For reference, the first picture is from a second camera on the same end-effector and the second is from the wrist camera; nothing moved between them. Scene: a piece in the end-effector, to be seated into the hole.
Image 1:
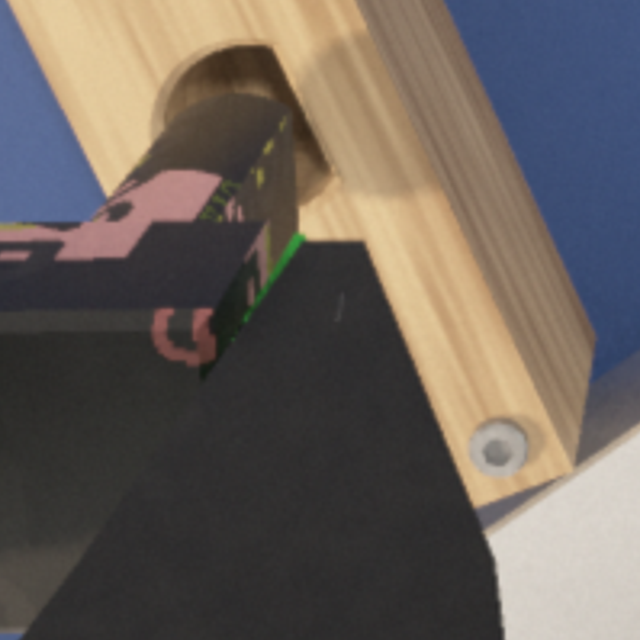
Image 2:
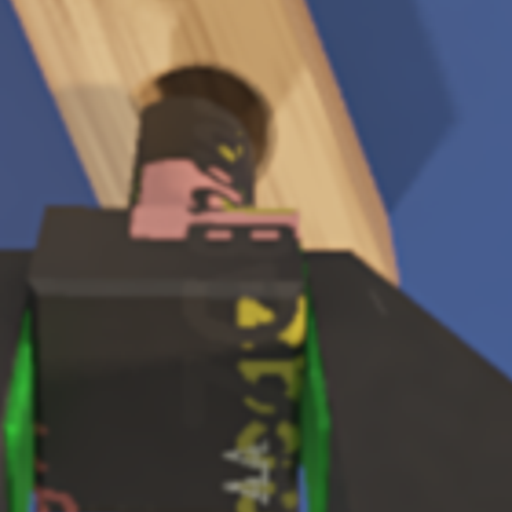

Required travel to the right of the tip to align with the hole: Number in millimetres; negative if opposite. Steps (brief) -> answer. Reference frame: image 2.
Tip at [182, 161], hole at [197, 135]
Gap along the axis ≈ 9.3 mm
Pushed straight in, it lands at [185, 130]
Its miss has a component of 12.5 px to the left
Scale that way ≈ 8.28 px/mm
Offset = 12.5 / 8.28 = 1.5 mm
Final answer: 1.5
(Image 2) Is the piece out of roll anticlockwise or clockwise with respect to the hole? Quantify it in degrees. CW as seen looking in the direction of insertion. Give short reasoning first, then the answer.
Across its tip, its midline runs from [131, 160] to [233, 162]
Matched to the hole, that would run from [135, 177] to [230, 145]
So it's rolled about 21° clockwise
Final answer: Clockwise, 21 degrees
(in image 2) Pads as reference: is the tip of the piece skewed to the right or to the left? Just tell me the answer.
Right
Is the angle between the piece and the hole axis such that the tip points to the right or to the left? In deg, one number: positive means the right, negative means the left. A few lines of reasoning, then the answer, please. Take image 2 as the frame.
Tip at [182, 161]
50 mm back along its center line: [166, 393]
If it were straight, that would be at [162, 393]
The difference has a component of 4.5 px to the right
At about 11.44 px/mm, that's 4.5 / 11.44 = 0.4 mm
Its tail end leans asin(0.4 / 50) = 0° that way
Final answer: 0
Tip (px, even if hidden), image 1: [245, 178]
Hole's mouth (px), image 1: [252, 135]
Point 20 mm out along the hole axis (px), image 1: [196, 219]
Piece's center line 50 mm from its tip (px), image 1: [57, 463]
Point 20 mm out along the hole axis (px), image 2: [192, 206]
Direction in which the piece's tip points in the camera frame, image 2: [0.03, -0.29, 0.96]
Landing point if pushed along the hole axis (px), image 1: [268, 140]
